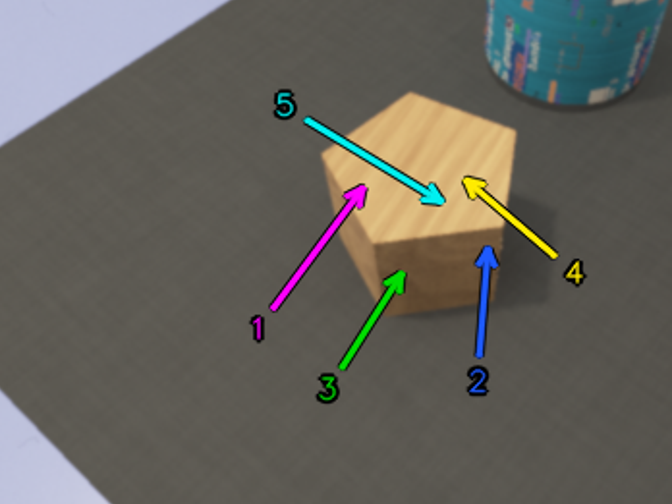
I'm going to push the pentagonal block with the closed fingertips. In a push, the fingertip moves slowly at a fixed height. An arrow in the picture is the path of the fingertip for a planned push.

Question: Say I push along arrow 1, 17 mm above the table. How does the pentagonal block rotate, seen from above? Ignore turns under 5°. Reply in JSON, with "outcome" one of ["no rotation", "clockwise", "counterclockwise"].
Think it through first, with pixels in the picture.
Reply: The push goes from (273, 308) to (362, 188).
In the picture, it goes mostly up.
The center of mass is at (426, 210). Projected to the push's height, it's at (426, 219).
The push's line passes left of the center of mass.
Pushing up, left of the center of mass, turns it clockwise.
Answer: {"outcome": "clockwise"}
